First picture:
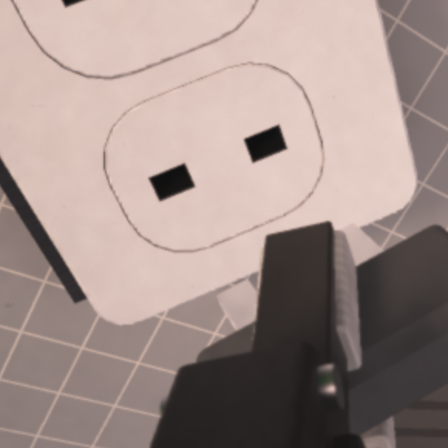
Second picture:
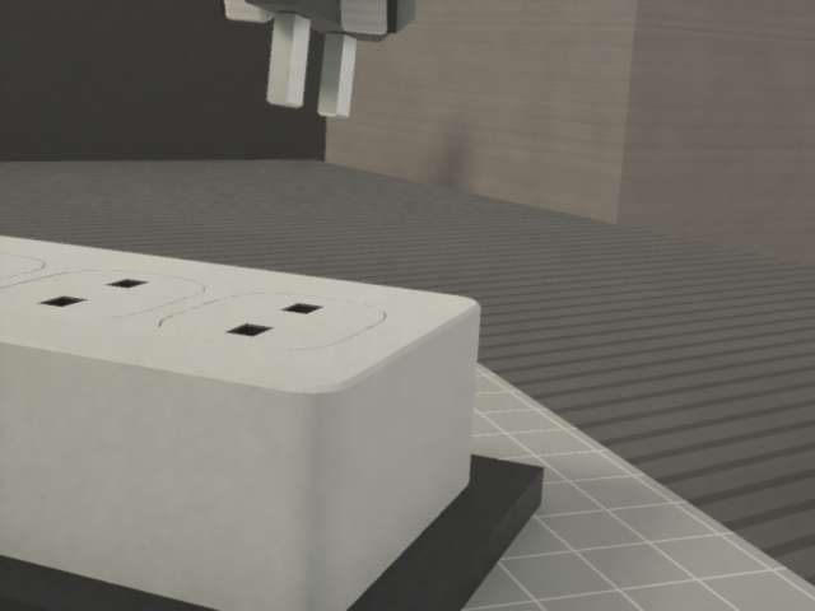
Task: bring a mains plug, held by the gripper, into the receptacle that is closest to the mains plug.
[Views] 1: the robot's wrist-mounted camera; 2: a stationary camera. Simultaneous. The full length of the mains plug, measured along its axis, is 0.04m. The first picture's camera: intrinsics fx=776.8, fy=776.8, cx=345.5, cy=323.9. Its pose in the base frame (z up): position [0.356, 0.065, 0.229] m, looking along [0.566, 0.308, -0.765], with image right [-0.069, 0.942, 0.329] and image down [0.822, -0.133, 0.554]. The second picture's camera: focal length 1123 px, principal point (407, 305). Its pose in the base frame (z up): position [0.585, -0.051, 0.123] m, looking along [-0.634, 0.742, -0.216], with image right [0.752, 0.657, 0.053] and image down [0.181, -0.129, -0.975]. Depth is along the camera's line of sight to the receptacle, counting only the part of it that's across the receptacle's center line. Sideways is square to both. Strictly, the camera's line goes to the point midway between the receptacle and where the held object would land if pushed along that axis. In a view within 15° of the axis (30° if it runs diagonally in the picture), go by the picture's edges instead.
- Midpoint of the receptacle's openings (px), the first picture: (219, 163)
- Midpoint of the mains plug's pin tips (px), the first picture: (288, 265)
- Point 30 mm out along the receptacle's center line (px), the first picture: (251, 226)
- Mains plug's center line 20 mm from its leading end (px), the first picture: (335, 321)
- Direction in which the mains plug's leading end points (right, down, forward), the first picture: [-0.44, -0.51, 0.74]
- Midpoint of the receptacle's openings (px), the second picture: (277, 318)
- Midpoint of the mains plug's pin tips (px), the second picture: (309, 111)
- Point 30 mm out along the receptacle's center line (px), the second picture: (281, 166)
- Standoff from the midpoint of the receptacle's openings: 41 mm
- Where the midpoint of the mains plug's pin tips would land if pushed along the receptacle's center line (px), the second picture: (303, 318)
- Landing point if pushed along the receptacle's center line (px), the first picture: (238, 174)

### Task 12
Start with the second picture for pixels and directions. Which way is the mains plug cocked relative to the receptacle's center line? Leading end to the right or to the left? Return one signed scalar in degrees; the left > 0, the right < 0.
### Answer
3.8

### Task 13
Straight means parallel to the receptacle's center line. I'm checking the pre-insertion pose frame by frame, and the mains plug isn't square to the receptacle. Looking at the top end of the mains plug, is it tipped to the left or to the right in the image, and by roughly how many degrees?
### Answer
To the right, about 3.8°

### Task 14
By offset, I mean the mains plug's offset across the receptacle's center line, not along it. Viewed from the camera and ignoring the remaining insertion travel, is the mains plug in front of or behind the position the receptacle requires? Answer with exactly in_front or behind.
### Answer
behind

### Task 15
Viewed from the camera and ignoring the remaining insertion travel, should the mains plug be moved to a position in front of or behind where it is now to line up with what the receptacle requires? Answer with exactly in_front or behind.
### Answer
in_front

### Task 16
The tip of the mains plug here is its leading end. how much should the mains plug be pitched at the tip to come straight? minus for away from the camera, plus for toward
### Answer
-6.0°

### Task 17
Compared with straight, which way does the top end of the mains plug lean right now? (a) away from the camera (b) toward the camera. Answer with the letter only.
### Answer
a
